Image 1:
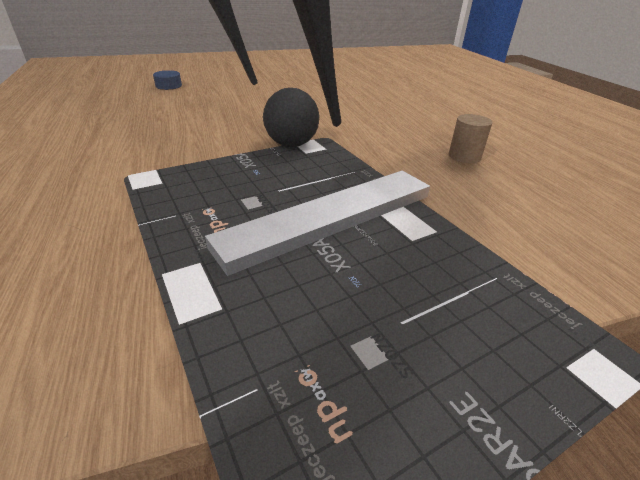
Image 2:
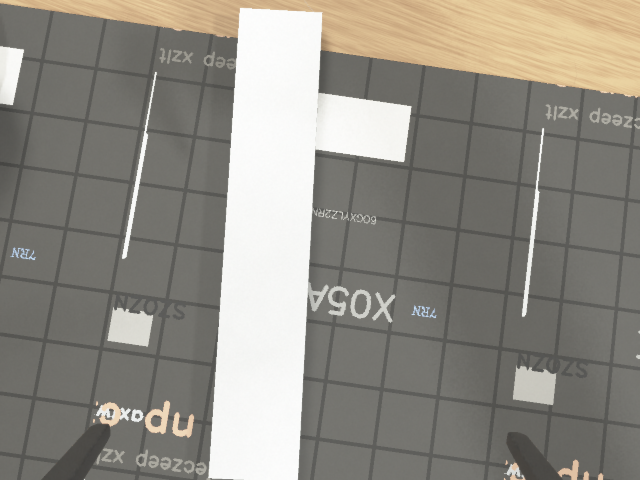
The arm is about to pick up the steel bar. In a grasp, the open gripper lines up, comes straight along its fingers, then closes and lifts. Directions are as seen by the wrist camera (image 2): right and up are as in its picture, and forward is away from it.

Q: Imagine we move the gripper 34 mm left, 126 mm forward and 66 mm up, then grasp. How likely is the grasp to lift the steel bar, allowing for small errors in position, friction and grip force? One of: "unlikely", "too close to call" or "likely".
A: too close to call

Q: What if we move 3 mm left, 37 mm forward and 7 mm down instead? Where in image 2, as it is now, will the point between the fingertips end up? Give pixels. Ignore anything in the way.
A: (304, 409)

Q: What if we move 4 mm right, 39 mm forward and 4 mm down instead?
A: (323, 397)

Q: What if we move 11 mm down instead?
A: (309, 478)
